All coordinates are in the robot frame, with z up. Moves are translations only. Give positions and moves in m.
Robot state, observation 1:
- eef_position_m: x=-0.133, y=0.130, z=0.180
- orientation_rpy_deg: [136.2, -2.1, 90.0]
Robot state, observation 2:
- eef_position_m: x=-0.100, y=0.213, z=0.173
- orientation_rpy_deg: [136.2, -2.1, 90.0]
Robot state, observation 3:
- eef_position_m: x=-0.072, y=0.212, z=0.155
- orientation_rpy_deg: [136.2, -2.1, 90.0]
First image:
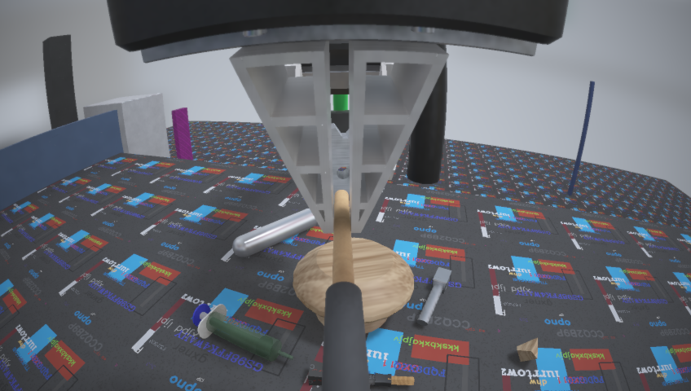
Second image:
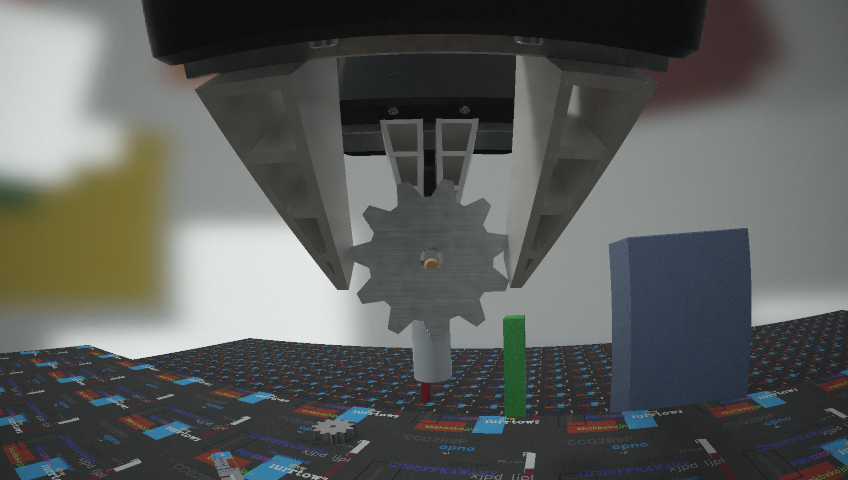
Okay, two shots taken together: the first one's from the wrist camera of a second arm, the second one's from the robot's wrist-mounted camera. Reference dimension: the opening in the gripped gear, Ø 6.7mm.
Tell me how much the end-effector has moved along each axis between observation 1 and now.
x=0.061, y=0.082, z=-0.025
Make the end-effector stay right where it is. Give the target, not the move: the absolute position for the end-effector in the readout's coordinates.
x=-0.072, y=0.212, z=0.155
